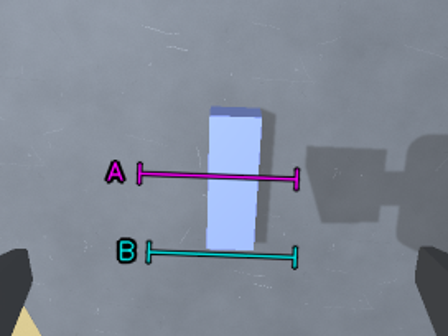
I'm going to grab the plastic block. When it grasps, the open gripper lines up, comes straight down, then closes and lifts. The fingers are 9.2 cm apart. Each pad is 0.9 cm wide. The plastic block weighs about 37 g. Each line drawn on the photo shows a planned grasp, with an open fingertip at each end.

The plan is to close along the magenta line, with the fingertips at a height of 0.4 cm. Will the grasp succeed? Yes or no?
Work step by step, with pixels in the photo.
Open fingertips: (139, 173) and (296, 179)
Way in: clear.
The fingers overlap it by 1.4 cm from their tips.
Width at the pads: 2.7 cm
Once gripped, the pads press on it head-on.
Weight: about 37 g
Center of mass: (232, 180), 0.1 cm horizontally from the middle of where it's gripped
The pads can hold that.
Answer: Yes
